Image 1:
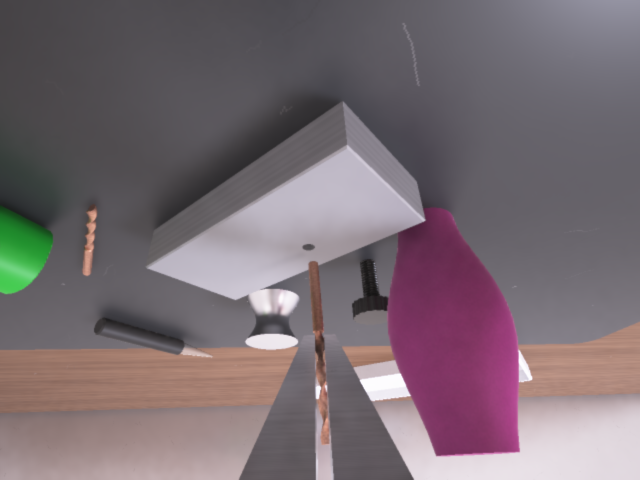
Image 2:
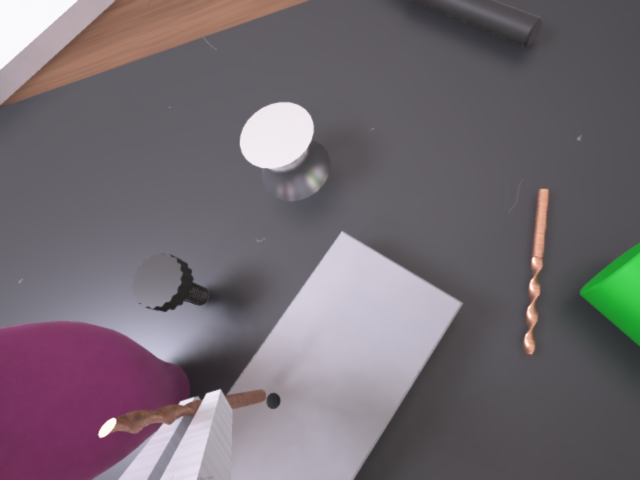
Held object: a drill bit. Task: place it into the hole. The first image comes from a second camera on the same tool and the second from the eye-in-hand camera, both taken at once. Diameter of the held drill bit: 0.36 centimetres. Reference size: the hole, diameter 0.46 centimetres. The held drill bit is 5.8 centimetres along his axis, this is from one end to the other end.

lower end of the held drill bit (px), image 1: (313, 262)
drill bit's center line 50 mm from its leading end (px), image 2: (142, 420)
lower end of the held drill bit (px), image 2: (261, 395)
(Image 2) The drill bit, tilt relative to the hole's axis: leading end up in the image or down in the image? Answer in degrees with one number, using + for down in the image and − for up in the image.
-1.5
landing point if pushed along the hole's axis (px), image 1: (312, 250)
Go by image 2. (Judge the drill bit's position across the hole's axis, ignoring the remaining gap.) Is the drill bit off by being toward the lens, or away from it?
Away from the lens, 1.7 mm.
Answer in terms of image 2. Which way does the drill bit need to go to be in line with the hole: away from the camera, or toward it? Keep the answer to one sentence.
It needs to go toward the camera.
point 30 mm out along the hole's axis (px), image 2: (229, 409)
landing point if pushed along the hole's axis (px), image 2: (267, 394)
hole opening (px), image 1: (308, 247)
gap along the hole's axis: 5.4 mm
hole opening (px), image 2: (273, 400)
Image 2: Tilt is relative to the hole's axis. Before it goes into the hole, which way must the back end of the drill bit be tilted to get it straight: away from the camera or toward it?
The back end must be tilted 2.3° toward the camera.
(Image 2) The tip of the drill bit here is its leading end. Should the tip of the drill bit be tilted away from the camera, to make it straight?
Yes
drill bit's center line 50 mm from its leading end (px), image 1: (325, 414)
